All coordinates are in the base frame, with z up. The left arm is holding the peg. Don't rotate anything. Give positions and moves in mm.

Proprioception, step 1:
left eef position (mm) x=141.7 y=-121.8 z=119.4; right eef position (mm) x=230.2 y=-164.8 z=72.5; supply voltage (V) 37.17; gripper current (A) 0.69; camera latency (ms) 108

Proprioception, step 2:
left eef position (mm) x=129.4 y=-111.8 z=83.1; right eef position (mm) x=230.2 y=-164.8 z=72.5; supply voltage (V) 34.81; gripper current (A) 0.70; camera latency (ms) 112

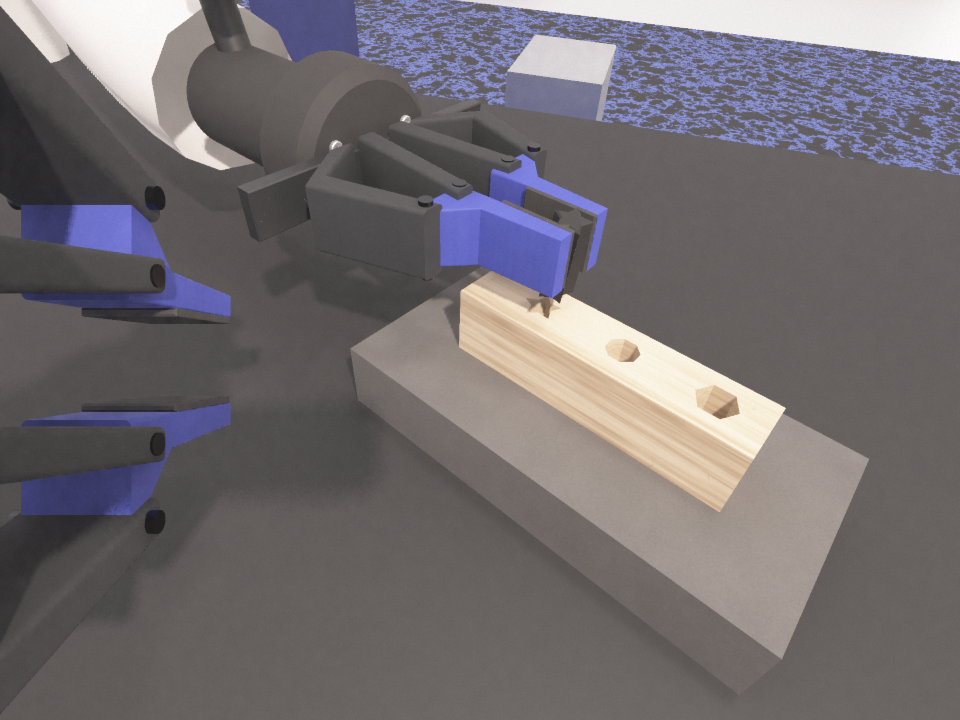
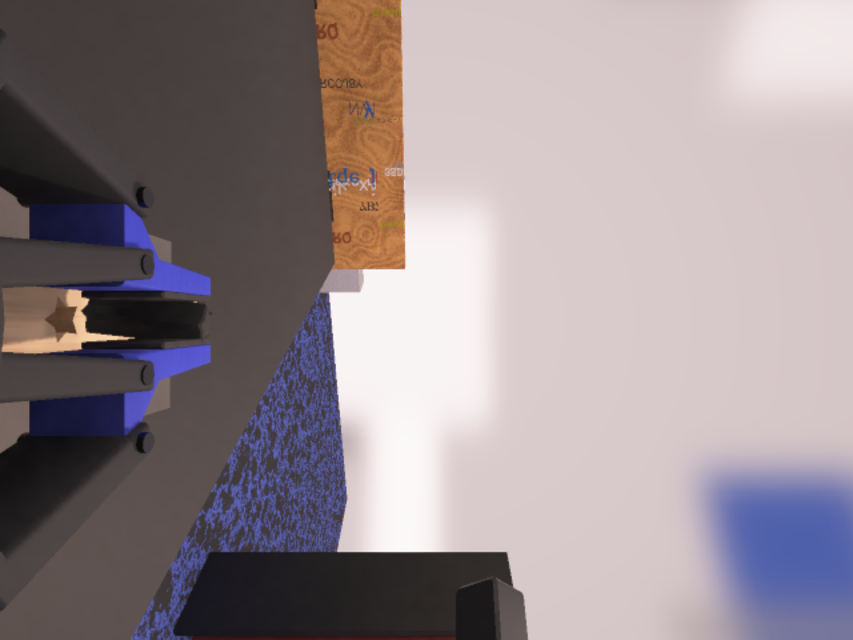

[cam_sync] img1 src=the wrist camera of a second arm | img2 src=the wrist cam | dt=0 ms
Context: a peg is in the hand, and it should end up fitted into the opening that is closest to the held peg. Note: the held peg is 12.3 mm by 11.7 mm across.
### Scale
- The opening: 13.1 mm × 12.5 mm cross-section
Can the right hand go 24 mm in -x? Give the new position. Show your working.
Now at x=230.2 y=-164.8 z=72.5
Move by x=-24.0 y=0.0 z=0.0
x: 230.2 - 24.0 = 206.2
y: -164.8 + 0.0 = -164.8
z: 72.5 + 0.0 = 72.5
Answer: x=206.2 y=-164.8 z=72.5
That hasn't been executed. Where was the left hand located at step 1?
x=141.7 y=-121.8 z=119.4
